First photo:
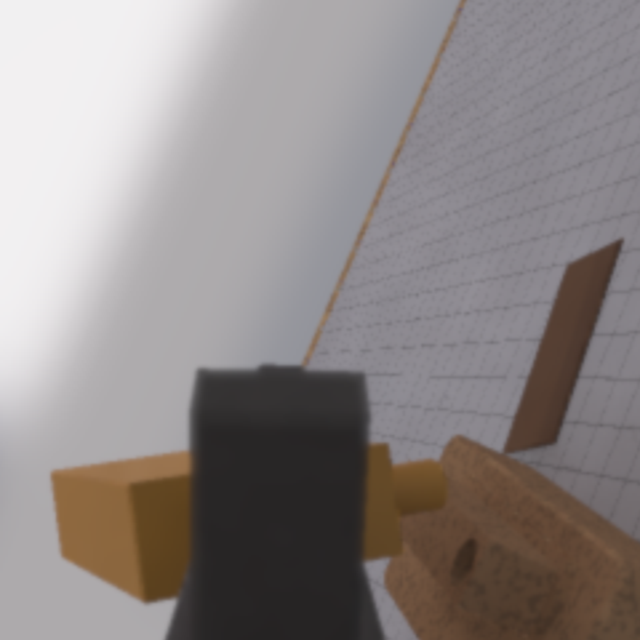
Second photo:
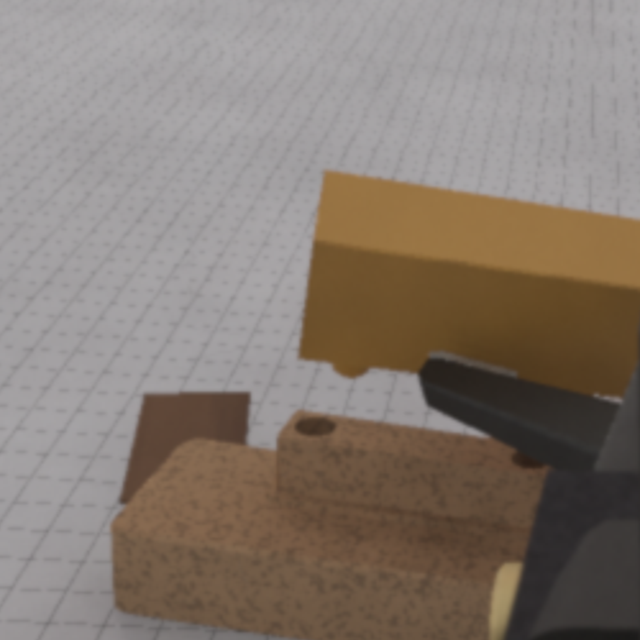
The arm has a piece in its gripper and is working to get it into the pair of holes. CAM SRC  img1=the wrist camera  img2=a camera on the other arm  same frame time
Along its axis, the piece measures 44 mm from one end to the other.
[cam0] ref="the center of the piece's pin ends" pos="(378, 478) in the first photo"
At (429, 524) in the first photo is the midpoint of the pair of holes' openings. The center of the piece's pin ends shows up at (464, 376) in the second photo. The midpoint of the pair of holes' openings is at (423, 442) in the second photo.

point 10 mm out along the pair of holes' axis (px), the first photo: (373, 499)
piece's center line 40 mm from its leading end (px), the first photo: (119, 522)
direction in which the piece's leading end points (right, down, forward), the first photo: [0.93, -0.12, 0.34]
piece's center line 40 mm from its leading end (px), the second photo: (503, 248)
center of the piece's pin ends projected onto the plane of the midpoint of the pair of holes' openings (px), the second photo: (460, 436)
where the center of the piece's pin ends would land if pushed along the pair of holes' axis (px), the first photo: (450, 510)
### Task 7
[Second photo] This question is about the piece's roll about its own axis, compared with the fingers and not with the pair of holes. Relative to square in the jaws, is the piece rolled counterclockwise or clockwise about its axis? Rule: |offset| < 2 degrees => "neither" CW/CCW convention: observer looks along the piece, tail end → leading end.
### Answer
counterclockwise
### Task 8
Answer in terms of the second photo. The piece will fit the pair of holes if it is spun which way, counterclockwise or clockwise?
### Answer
clockwise
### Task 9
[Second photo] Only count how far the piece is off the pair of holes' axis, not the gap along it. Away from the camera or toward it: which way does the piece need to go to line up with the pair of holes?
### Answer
toward
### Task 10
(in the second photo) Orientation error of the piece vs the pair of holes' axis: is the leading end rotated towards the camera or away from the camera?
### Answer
away
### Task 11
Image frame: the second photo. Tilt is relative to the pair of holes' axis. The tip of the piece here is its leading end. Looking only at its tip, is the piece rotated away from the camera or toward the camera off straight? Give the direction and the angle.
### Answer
Away from the camera, 31.5°
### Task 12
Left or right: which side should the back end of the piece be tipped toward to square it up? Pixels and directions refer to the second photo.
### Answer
Left
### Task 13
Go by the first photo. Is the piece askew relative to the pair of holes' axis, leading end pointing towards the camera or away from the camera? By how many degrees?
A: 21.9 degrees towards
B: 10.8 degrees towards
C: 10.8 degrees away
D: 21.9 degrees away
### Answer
C
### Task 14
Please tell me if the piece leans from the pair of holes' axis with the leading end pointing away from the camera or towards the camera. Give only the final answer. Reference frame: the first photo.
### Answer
away
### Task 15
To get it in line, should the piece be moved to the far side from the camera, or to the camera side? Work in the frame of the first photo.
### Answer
To the far side from the camera, 6 mm.
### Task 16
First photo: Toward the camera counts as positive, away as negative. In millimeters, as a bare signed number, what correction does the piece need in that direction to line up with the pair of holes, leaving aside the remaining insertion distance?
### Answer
-6
